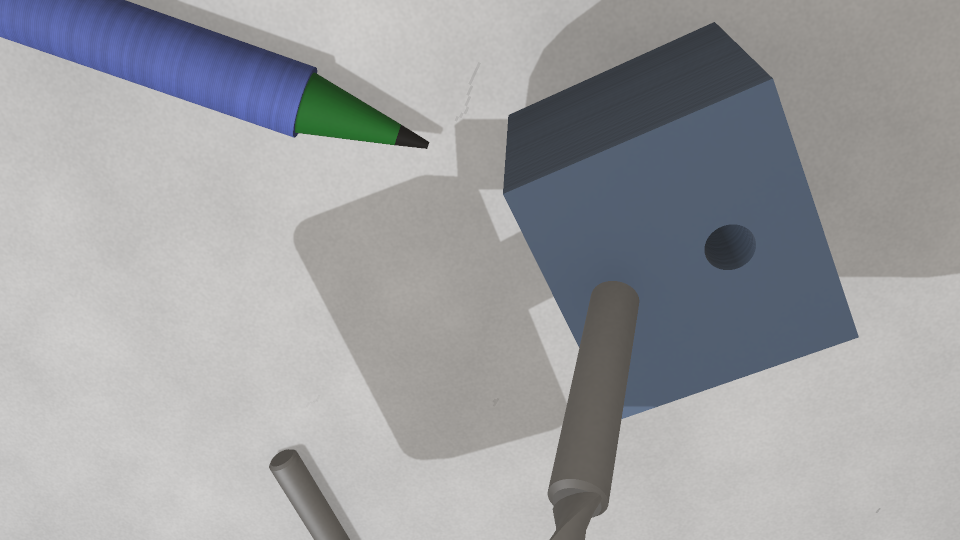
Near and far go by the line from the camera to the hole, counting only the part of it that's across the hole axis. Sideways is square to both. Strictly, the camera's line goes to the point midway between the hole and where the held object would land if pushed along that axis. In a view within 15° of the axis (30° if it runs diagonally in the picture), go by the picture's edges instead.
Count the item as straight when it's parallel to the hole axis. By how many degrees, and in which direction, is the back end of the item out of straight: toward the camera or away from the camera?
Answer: 8°, away from the camera
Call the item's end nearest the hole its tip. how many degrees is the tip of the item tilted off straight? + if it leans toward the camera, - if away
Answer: +8°
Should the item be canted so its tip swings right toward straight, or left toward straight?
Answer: Left
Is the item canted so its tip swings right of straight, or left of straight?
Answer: Right
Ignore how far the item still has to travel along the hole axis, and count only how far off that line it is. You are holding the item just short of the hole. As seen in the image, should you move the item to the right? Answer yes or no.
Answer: Yes
